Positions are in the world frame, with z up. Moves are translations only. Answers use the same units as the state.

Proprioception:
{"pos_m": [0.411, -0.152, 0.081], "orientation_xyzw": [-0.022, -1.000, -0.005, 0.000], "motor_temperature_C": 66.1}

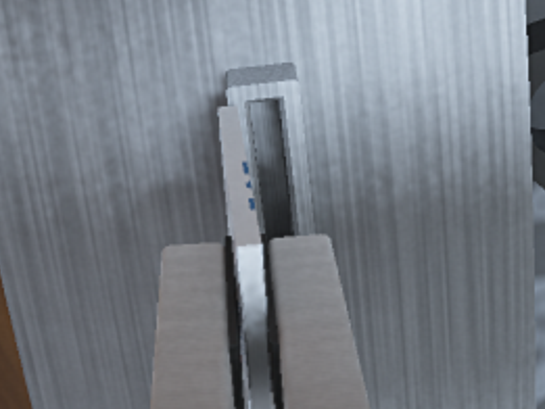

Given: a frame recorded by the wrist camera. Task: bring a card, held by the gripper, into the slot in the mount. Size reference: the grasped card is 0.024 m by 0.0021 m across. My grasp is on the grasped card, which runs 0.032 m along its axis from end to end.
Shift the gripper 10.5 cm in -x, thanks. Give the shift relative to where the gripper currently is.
[-0.105, 0.000, 0.000]

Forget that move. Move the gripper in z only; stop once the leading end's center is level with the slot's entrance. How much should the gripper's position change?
[0.000, 0.000, 0.000]
